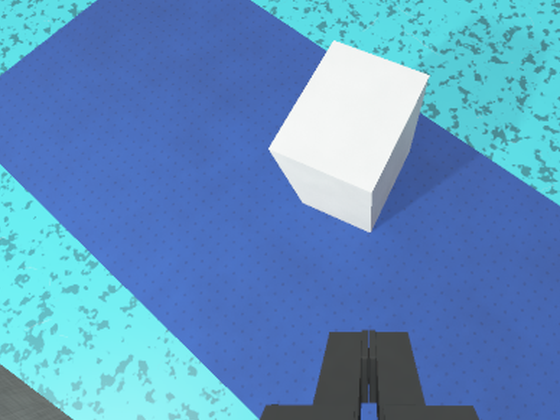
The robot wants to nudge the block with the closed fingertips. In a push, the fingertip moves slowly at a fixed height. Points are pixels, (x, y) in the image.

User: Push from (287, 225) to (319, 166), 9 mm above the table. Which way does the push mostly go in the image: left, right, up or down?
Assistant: up

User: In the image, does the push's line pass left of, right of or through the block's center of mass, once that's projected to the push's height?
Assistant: Left of it

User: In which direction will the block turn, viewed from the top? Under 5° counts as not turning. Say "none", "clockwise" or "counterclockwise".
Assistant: clockwise
